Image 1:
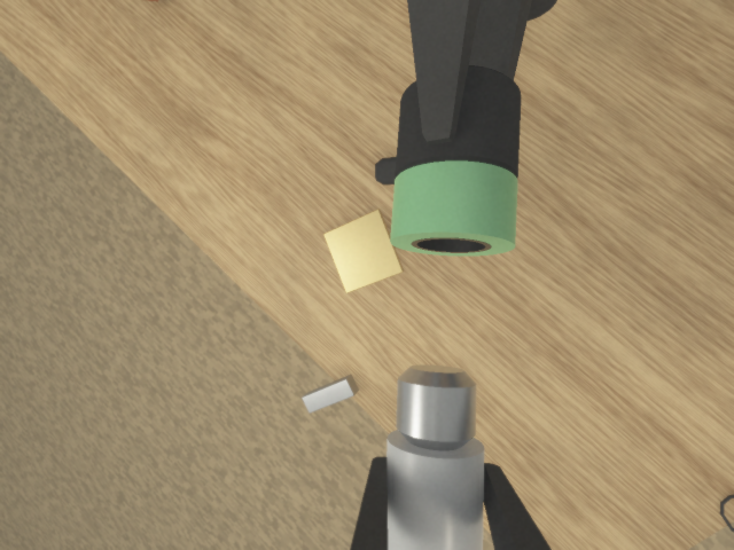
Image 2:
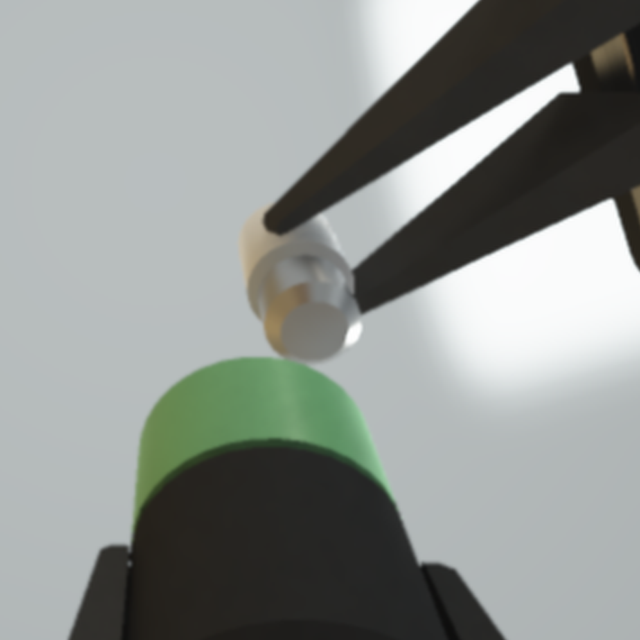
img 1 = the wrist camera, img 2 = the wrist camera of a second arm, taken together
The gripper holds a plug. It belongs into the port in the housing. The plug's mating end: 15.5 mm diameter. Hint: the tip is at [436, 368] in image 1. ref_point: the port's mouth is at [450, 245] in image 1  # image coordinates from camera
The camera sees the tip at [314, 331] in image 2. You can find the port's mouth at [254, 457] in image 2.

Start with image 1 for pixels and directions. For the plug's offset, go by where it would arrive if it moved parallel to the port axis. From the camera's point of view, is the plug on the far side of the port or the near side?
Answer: The near side

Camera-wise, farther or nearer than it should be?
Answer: Nearer

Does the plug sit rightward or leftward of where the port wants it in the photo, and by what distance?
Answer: Leftward, 1.4 mm

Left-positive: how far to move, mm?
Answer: -1.4 mm

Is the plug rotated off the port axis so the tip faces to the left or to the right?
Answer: left

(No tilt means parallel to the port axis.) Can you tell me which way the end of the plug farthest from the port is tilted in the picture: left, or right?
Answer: Right
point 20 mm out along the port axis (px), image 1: [445, 330]
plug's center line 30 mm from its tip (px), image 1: [432, 527]
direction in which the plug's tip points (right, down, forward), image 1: [0.05, -0.99, 0.11]
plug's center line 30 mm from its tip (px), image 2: [287, 249]
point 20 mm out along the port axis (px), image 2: [241, 367]
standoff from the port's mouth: 27.5 mm
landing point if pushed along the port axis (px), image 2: [352, 445]
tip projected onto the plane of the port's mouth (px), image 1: [444, 234]

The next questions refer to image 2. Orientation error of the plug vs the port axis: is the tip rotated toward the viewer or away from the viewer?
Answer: away

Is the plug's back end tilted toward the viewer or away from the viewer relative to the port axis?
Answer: toward
